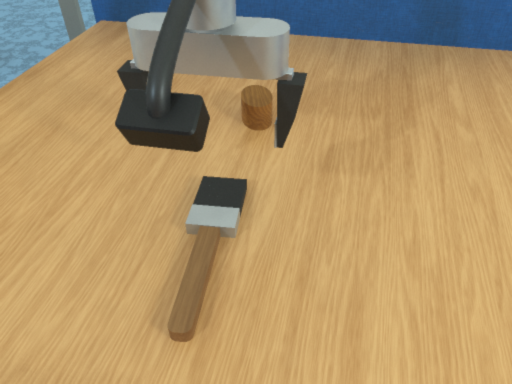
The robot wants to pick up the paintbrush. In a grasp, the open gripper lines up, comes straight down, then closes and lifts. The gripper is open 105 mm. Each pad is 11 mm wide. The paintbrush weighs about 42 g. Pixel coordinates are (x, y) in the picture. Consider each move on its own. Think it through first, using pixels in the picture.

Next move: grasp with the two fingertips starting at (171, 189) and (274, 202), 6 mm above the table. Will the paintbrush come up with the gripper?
Way in: clear.
The fingers overlap it by 6 mm from their tips.
Width at the pads: 45 mm
Once gripped, the pads press on it head-on.
Weight: about 42 g
Center of mass: (210, 231), 50 mm horizontally from the middle of where it's gripped
The pads can hold that.
Answer: Yes

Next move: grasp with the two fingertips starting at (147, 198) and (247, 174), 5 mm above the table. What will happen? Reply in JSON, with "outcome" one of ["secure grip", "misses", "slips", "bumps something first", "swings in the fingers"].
Way in: clear.
The fingers overlap it by 7 mm from their tips.
They meet a corner or a slope.
That's too steep for friction to hold.
Answer: {"outcome": "slips"}
